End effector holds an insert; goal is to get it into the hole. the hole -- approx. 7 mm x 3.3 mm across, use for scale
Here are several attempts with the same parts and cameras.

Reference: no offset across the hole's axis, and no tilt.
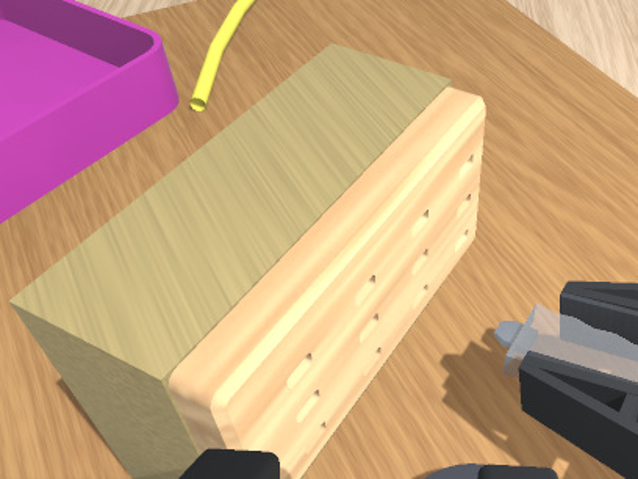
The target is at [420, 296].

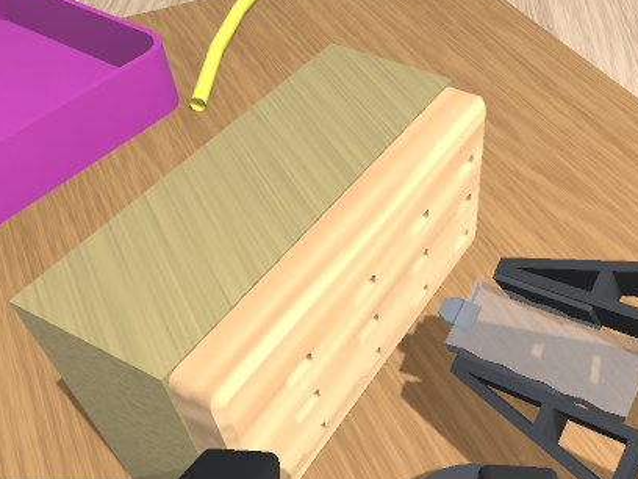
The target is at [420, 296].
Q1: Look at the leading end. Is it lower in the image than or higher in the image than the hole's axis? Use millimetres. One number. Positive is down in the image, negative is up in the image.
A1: 0
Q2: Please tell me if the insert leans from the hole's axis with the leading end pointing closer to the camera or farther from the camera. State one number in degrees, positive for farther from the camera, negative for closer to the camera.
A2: 0
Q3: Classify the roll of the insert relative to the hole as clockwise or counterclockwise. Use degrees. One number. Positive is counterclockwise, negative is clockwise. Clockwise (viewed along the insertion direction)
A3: 23
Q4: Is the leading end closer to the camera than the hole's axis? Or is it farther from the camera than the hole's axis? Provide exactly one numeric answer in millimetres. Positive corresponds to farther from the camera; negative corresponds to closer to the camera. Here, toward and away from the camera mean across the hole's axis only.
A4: 0
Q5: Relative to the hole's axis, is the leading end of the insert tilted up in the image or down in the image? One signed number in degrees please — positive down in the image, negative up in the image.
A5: 0

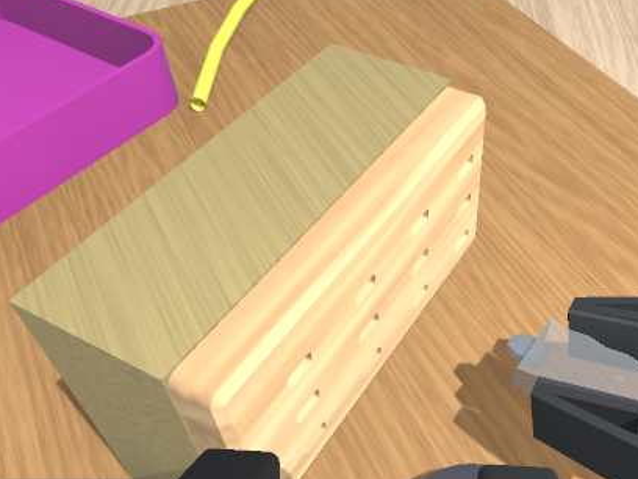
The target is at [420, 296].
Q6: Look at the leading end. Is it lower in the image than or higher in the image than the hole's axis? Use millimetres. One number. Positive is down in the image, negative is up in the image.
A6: 1
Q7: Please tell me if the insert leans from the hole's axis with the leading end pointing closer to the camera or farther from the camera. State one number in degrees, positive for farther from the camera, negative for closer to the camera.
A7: 1
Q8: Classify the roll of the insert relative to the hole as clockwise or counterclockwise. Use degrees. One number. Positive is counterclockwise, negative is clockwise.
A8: -2
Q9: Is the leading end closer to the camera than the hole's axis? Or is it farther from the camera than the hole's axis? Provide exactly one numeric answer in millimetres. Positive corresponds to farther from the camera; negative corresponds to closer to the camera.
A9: 1
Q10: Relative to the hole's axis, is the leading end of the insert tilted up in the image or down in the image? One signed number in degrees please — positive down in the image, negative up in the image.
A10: -4

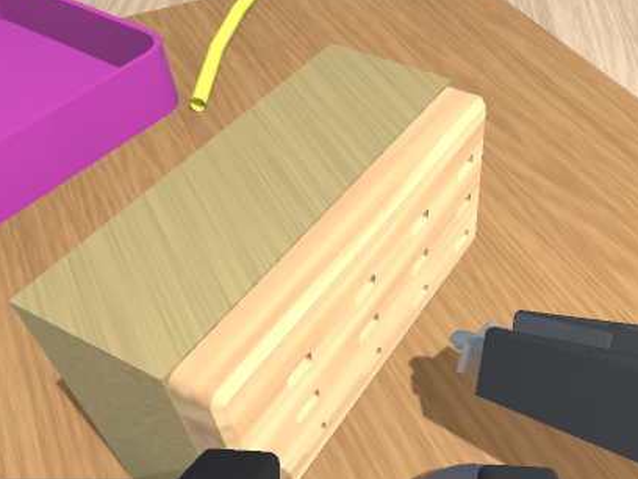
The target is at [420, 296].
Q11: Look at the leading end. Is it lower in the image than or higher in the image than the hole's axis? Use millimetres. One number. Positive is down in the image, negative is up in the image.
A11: 5
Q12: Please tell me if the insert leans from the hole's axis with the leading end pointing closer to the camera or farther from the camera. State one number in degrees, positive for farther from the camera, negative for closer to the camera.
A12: 0
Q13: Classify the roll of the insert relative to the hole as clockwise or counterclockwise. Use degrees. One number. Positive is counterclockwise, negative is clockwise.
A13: -25
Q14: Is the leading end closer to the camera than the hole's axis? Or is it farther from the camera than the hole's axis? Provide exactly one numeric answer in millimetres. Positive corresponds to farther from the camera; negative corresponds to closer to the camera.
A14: 2
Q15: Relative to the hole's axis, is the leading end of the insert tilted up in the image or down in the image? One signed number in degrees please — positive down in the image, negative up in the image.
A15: 0

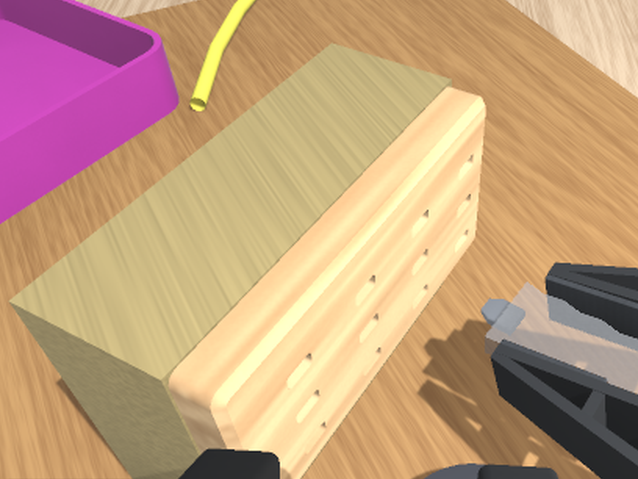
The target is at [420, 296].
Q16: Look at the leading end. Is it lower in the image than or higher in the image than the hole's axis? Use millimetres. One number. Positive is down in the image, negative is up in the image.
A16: -4
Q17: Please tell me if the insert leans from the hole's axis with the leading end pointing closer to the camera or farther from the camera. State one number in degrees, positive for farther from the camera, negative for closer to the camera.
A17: 5
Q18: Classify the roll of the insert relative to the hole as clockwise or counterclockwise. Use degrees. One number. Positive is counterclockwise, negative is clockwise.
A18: 9
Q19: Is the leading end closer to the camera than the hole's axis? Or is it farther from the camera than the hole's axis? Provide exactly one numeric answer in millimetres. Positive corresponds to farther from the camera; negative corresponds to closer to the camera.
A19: -1
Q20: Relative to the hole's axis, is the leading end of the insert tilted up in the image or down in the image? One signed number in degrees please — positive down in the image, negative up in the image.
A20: -6

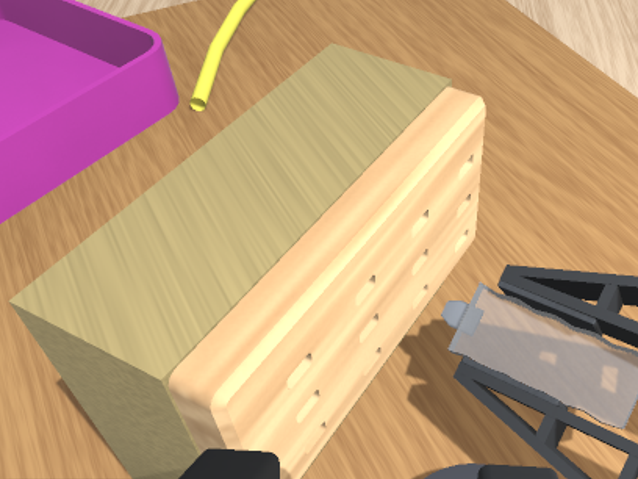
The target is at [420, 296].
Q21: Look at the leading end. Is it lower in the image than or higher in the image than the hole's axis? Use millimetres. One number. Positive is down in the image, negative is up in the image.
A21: 0
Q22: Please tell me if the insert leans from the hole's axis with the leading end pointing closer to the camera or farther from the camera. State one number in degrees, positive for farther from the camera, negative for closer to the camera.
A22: -4
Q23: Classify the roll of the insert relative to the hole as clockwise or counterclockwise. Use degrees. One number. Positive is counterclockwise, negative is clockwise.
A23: 32
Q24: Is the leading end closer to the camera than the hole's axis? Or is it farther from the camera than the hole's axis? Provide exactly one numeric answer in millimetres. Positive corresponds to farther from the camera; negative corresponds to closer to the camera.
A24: 1
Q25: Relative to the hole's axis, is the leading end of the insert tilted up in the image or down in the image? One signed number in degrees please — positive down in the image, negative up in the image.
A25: -2

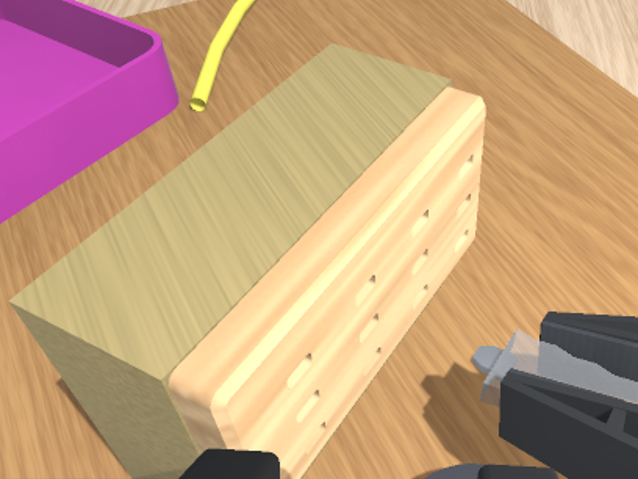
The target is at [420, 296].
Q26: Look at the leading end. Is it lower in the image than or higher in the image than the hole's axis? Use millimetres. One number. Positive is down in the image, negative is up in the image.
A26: 7
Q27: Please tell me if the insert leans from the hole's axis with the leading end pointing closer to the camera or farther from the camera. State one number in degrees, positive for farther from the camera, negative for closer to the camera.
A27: -2
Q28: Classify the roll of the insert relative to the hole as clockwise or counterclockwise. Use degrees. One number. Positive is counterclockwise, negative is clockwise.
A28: -1
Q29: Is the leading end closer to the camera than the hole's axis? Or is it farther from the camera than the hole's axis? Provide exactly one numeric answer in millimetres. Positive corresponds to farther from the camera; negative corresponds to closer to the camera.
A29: -5
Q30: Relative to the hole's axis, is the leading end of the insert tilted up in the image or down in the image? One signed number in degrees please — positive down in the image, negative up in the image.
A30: -2

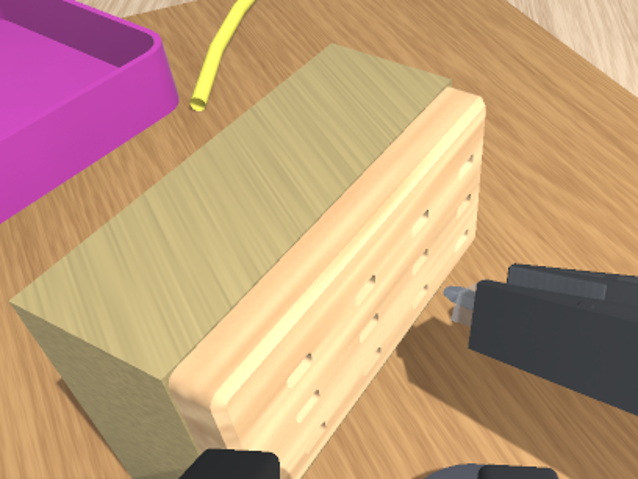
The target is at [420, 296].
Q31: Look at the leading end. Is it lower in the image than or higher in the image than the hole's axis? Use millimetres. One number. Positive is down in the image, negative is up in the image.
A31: -4
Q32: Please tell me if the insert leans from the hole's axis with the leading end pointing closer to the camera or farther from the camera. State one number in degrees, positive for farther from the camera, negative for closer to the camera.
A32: 0
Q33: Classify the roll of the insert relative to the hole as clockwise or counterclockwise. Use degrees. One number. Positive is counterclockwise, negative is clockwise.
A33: -33
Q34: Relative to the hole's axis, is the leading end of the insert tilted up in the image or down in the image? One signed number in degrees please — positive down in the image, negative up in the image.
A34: 0
